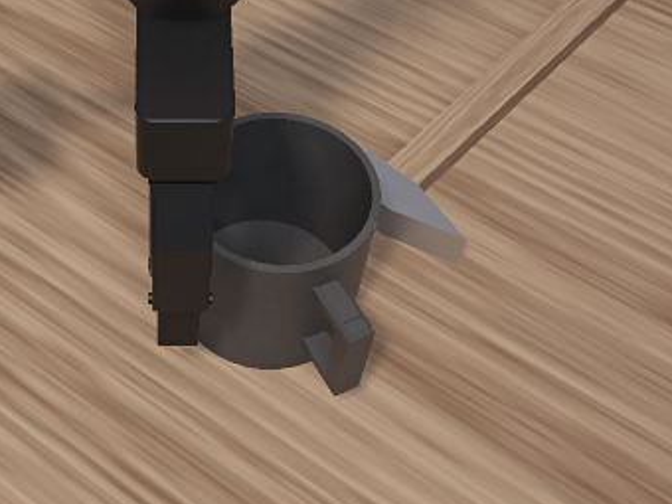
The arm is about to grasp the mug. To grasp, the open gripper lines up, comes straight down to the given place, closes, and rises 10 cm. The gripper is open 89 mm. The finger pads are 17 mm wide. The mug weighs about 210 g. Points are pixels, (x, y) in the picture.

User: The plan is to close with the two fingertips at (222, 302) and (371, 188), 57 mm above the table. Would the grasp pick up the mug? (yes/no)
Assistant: yes
